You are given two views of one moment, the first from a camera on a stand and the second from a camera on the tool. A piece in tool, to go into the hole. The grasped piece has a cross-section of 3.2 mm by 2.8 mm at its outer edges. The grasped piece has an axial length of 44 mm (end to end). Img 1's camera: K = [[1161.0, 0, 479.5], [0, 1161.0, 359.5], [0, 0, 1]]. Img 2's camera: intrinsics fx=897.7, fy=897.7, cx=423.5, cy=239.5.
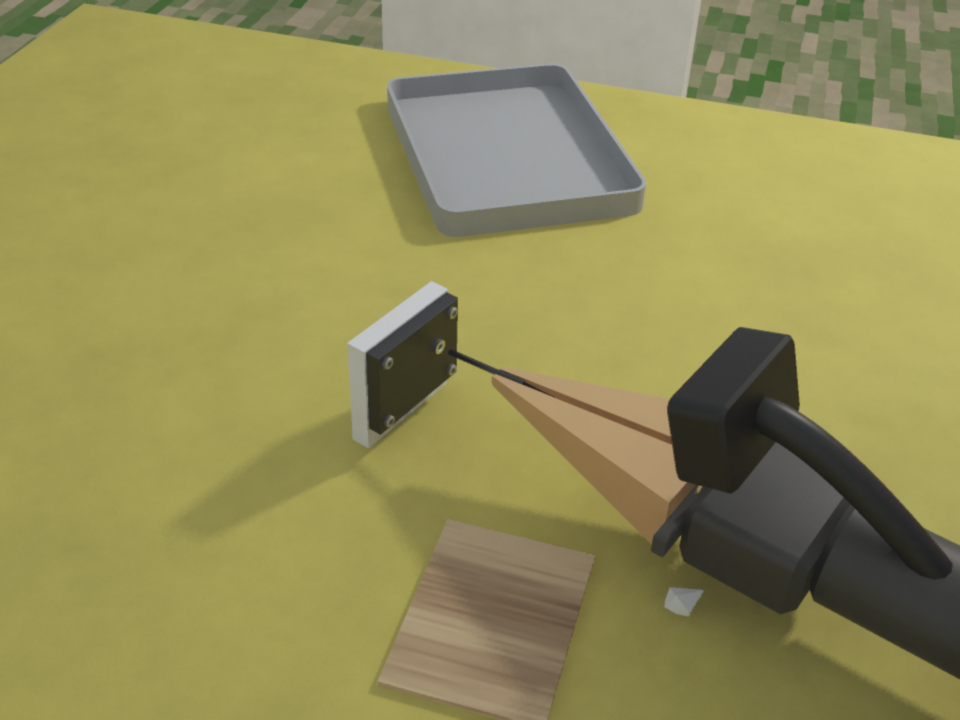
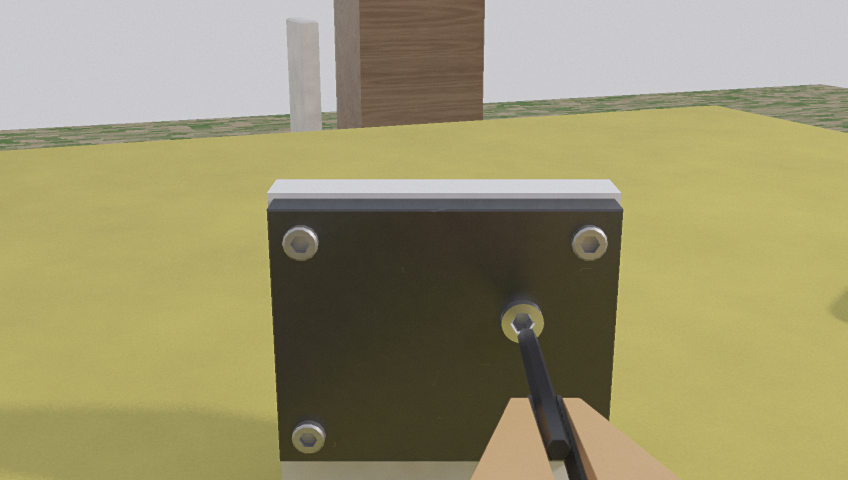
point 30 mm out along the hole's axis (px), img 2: [546, 407]
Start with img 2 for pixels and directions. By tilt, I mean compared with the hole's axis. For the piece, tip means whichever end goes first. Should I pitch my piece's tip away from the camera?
No.
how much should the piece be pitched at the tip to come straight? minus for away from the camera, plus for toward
+6°
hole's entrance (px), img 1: [440, 347]
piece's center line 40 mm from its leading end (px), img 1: [516, 381]
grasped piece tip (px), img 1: [449, 351]
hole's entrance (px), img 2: [522, 323]
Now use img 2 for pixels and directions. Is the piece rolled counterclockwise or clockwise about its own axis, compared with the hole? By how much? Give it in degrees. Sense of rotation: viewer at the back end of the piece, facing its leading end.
0°
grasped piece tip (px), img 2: [527, 336]
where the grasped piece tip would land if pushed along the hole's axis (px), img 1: [440, 347]
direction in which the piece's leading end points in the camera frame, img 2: [0.03, -0.19, 0.98]
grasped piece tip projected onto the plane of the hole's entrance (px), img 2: [523, 323]
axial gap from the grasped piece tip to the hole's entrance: 5.5 mm
